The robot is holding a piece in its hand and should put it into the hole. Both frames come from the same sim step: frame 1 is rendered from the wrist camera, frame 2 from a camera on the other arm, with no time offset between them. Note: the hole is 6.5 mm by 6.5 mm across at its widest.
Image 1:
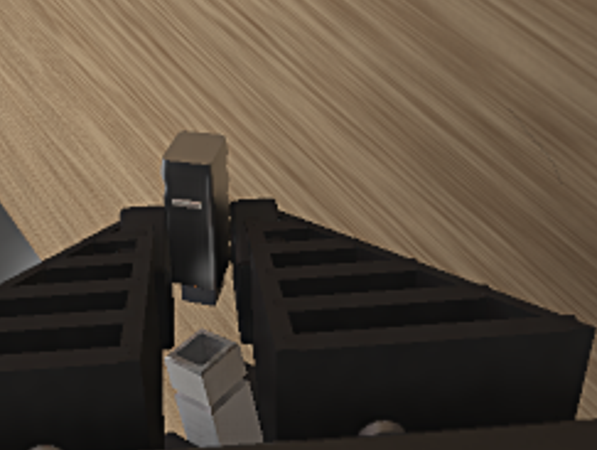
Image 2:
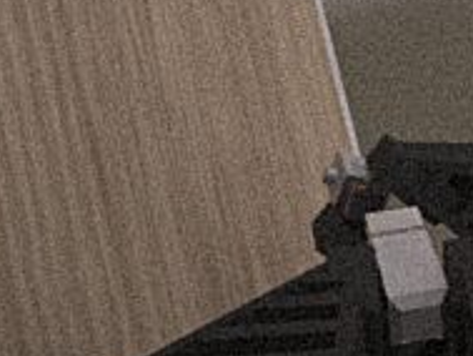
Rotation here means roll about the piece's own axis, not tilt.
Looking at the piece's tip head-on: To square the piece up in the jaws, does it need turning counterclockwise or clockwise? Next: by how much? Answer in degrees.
19 degrees clockwise

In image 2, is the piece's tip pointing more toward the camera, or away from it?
toward

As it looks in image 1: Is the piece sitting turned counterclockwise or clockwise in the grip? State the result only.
clockwise
